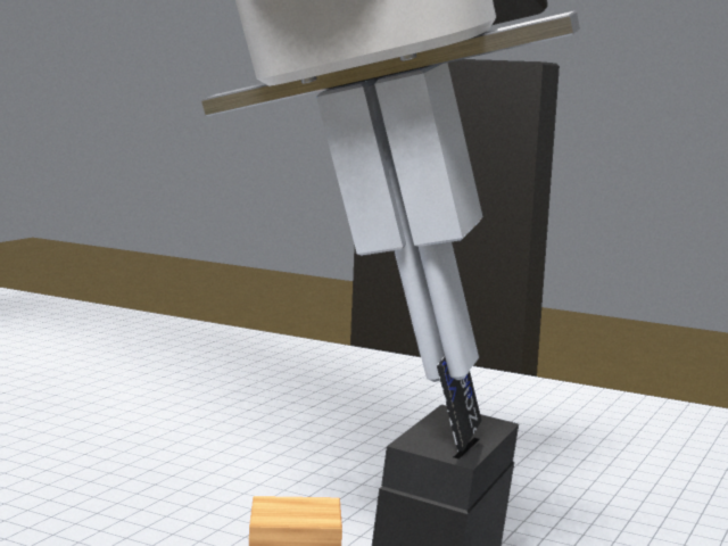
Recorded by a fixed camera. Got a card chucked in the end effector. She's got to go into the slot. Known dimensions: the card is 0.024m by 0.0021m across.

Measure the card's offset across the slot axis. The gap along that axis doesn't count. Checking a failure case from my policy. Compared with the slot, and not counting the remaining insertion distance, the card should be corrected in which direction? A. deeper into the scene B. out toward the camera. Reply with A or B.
B

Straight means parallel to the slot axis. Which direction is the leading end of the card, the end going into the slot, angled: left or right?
right

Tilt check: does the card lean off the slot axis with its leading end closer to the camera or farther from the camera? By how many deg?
farther, 5°

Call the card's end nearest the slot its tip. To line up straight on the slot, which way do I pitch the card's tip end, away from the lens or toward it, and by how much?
Toward the lens, 5°
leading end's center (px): [470, 435]
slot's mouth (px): [466, 448]
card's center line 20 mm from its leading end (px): [457, 383]
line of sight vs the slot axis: 70°
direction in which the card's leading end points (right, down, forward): [0.24, 0.94, 0.24]
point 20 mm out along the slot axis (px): [474, 393]
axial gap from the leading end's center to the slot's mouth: 4 mm
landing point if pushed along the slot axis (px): [468, 446]
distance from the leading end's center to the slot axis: 2 mm
